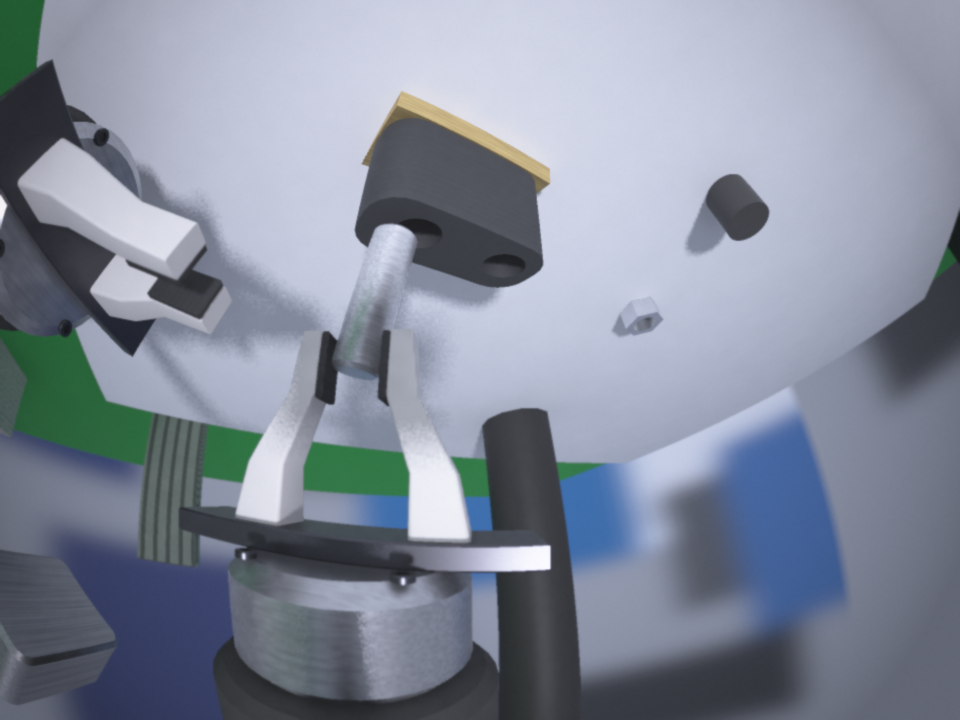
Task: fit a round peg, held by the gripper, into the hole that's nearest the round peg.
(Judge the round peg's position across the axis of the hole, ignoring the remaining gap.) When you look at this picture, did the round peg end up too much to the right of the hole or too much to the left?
left

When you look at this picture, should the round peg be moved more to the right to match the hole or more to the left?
right

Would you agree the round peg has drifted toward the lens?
Yes

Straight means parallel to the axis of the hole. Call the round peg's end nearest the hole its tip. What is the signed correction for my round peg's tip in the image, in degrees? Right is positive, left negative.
-9°

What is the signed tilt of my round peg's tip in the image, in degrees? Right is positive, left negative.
9°
